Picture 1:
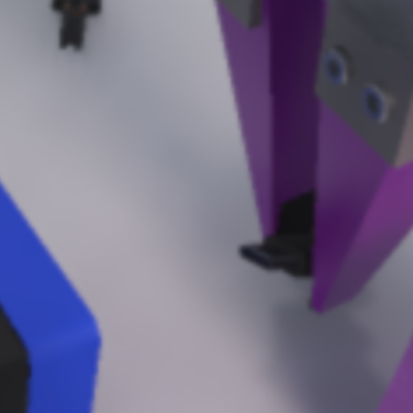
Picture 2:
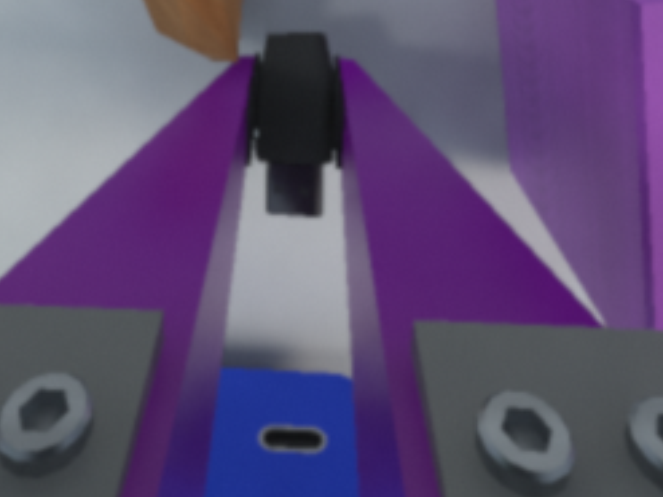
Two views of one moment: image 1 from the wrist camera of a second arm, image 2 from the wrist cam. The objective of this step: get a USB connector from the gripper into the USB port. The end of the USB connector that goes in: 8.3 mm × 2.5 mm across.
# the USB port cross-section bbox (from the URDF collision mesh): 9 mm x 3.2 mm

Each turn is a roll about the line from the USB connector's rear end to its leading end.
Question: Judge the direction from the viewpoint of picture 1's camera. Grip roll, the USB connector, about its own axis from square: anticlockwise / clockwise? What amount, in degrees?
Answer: anticlockwise, 20°
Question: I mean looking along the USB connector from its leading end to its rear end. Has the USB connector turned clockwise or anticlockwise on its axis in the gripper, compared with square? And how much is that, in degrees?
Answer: anticlockwise, 20°
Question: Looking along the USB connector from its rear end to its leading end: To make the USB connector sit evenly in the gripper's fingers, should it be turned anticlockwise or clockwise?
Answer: anticlockwise
